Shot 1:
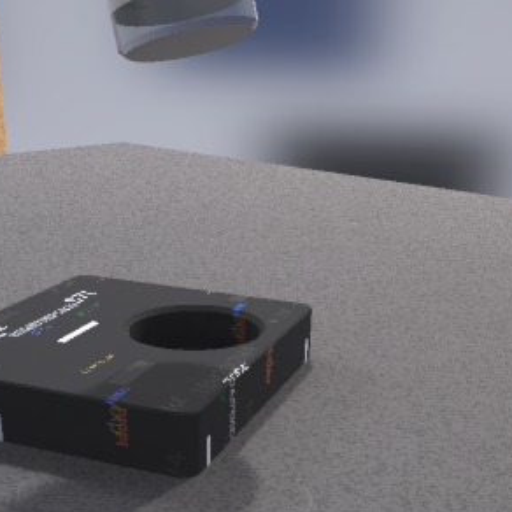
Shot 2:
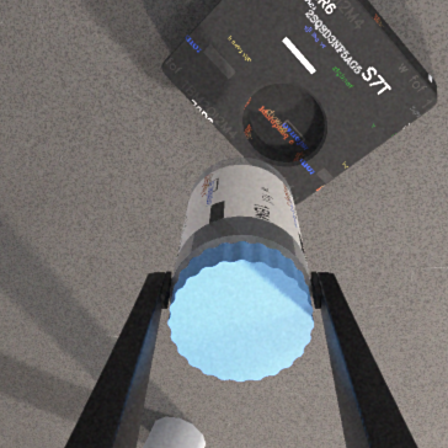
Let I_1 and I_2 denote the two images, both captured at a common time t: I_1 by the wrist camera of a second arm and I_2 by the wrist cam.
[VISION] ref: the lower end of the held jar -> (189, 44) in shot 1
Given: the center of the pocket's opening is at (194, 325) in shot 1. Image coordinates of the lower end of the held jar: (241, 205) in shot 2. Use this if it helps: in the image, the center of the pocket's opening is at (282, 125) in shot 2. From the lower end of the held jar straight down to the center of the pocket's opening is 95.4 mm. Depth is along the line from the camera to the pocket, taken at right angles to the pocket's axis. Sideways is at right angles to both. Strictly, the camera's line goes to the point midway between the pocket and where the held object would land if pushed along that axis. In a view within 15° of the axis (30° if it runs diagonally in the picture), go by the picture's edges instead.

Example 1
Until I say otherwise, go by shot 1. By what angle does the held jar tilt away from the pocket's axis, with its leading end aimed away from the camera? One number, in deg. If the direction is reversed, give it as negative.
-11.9
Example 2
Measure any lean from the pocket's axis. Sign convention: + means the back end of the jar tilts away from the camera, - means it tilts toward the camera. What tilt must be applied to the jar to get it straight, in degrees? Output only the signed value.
-11.9
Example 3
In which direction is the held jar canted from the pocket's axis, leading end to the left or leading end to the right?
right
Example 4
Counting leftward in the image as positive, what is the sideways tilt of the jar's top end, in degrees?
12.1°
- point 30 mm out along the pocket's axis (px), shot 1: (193, 245)
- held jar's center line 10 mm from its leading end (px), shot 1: (182, 11)
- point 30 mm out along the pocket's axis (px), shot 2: (270, 146)
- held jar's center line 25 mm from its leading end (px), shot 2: (241, 229)
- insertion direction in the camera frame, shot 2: [0.26, -0.52, 0.82]
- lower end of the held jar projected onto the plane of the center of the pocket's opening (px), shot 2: (284, 125)
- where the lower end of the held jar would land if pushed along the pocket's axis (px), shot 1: (192, 325)
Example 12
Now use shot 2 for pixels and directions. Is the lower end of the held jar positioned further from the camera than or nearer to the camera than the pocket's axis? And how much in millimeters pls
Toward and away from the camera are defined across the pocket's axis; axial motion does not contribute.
0.9 mm nearer
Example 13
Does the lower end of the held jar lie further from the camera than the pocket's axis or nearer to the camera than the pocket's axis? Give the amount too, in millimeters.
0.9 mm nearer
